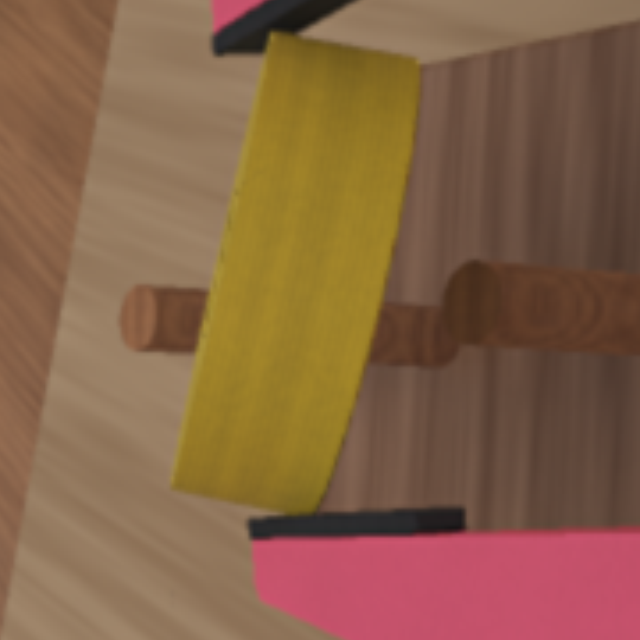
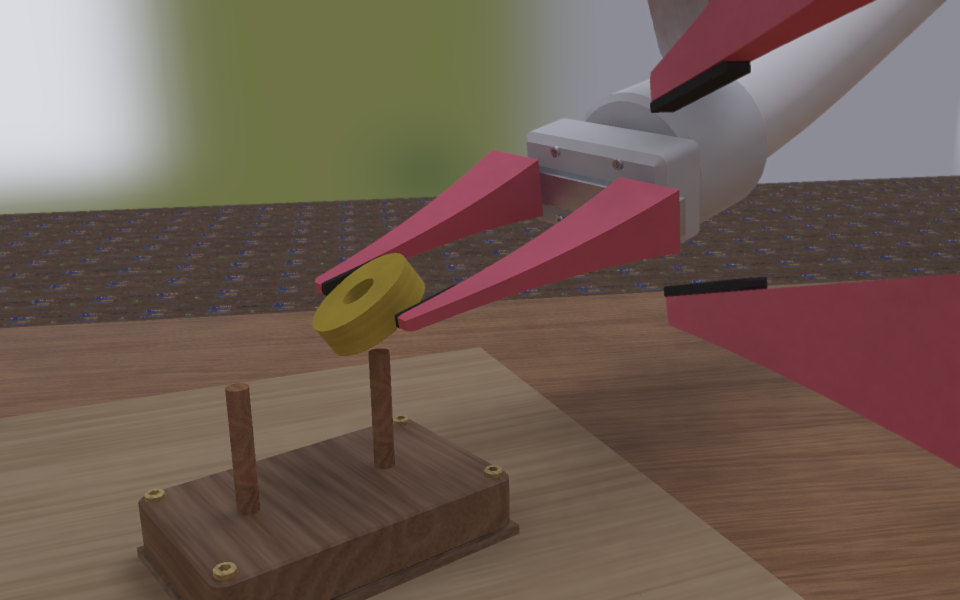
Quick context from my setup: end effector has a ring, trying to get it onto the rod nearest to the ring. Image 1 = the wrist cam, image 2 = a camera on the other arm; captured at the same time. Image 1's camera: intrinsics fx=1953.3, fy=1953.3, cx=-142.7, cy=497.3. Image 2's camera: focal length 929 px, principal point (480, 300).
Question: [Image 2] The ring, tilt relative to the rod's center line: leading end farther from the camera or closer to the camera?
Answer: farther
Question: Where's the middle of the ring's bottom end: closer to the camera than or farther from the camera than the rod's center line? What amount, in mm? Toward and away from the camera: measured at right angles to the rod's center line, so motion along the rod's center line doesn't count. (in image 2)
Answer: 0.5 mm farther
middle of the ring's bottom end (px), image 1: (361, 292)
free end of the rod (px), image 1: (471, 302)
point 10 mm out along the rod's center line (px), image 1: (382, 295)
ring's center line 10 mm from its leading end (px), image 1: (244, 269)
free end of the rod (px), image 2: (378, 351)
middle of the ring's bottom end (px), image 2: (379, 316)
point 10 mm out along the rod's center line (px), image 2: (377, 324)
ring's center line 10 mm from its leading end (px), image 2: (362, 295)
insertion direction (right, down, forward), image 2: [0.02, 0.96, 0.27]
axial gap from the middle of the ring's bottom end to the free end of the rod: 13.0 mm
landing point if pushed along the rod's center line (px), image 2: (380, 351)
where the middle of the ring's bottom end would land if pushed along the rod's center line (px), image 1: (478, 301)
